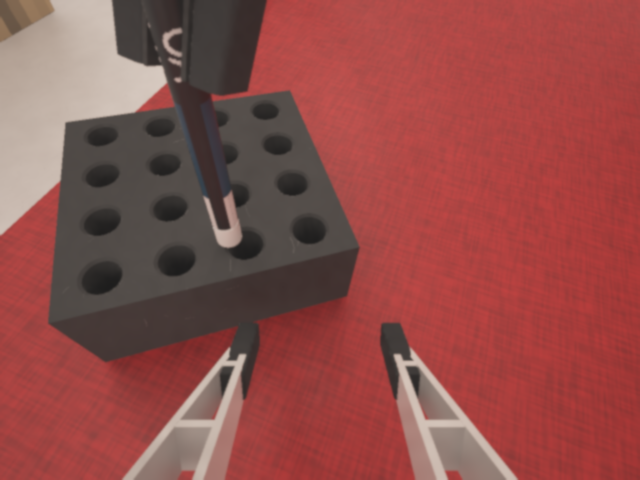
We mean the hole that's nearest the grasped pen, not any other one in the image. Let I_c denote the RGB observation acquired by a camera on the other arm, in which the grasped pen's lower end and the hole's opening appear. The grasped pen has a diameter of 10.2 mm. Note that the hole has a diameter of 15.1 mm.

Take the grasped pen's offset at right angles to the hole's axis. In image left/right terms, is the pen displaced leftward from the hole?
Yes
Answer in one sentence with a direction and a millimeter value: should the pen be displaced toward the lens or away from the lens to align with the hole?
It should be displaced 2.1 mm toward the lens.
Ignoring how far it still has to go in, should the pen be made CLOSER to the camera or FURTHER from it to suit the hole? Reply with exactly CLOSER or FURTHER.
CLOSER
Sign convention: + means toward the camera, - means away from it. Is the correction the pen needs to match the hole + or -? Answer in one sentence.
The correction is +.
